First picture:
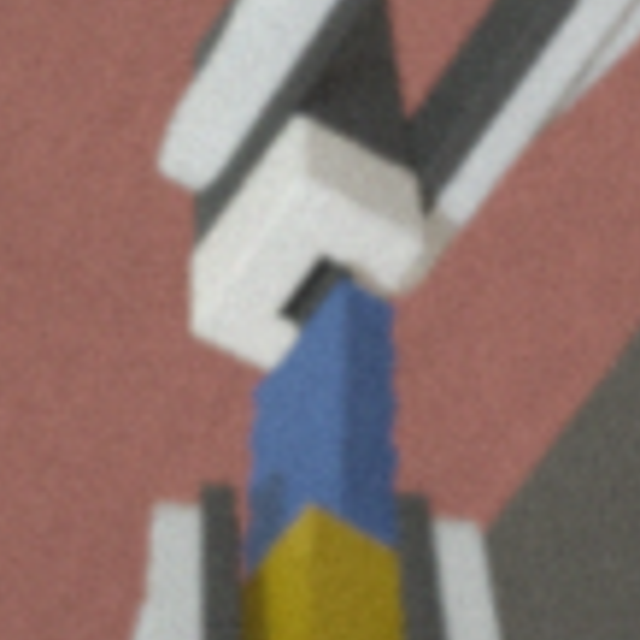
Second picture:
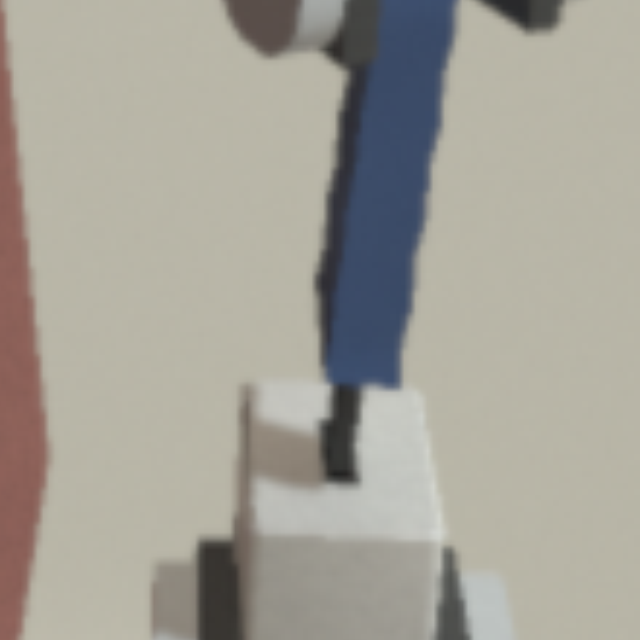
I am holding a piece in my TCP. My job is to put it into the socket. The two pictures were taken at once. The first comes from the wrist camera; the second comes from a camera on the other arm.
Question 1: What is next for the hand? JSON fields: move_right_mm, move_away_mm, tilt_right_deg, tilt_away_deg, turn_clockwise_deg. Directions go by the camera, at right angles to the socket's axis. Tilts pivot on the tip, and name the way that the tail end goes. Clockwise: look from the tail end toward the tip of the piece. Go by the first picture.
{"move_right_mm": -1.3, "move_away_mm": 1.4, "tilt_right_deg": 4, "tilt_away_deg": 1, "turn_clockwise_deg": -1}
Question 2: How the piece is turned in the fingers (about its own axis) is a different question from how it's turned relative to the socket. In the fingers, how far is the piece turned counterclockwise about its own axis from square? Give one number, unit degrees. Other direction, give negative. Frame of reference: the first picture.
-29
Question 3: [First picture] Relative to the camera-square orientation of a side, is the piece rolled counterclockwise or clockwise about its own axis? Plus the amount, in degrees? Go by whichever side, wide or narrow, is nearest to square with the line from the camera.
clockwise, 32 degrees
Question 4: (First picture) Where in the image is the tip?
(325, 285)
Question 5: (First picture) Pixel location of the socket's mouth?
(308, 290)
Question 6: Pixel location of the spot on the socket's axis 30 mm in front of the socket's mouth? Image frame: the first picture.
(328, 572)
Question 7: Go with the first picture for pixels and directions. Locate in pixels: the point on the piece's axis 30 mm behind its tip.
(317, 564)
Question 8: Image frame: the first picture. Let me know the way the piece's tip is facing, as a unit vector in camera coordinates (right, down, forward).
[0.08, -0.40, 0.91]
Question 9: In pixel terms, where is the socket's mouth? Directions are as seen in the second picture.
(338, 451)
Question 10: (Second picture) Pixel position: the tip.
(338, 447)
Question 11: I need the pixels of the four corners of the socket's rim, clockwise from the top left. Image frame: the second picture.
(321, 422), (348, 423), (356, 482), (327, 481)
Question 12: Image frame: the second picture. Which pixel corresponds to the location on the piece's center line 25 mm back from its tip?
(395, 65)
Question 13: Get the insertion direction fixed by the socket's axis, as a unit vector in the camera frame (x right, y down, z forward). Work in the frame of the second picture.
[-0.03, 0.94, 0.35]
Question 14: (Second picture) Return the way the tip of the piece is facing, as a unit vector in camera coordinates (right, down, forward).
[-0.10, 0.94, 0.33]
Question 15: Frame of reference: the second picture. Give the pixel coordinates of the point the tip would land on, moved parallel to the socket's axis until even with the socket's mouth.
(336, 469)
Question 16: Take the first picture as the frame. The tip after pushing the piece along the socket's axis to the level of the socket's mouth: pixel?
(324, 273)
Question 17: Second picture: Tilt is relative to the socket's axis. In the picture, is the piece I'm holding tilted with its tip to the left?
Yes
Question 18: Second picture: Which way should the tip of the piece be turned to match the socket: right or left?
Right
